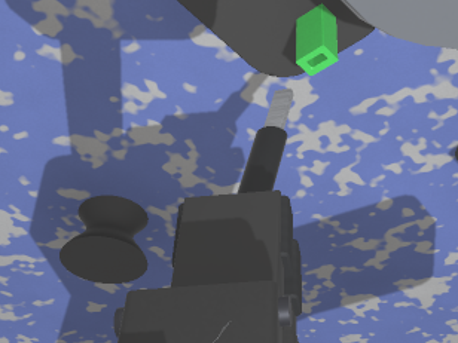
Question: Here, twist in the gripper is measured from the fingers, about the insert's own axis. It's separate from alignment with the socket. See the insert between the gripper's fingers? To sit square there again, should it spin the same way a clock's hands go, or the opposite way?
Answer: It should spin the same way as a clock's hands, by 13.9°.

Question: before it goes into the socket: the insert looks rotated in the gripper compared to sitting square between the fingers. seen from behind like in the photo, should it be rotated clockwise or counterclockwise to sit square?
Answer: clockwise

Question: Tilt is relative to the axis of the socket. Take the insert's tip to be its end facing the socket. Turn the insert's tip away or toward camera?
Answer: toward

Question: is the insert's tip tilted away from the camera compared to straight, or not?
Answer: yes

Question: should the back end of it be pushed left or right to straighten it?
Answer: right

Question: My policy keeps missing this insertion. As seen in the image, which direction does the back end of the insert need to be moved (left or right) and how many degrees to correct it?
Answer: Right, 10.0 degrees

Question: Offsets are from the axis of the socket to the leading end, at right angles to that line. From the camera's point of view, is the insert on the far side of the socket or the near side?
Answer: The far side

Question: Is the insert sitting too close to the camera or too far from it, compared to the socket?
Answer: Too far

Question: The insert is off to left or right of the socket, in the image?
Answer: Left

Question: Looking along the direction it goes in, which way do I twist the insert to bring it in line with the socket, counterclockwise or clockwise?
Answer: Twist it 18.6° counterclockwise.
